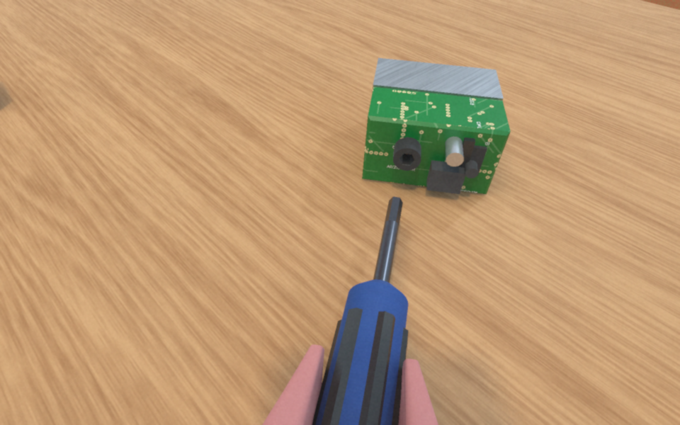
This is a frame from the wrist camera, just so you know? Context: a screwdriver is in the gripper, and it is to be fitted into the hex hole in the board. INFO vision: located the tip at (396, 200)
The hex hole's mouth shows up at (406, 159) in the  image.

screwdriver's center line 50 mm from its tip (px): (365, 367)
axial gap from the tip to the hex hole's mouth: 15.1 mm
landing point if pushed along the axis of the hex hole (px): (398, 167)
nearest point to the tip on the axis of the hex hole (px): (404, 192)
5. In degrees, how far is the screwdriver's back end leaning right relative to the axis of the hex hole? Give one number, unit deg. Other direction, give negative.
-4
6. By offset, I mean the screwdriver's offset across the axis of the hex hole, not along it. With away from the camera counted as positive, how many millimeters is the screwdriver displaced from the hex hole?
3.4 mm
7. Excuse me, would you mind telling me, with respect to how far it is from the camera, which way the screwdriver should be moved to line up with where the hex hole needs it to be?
Nearer the camera
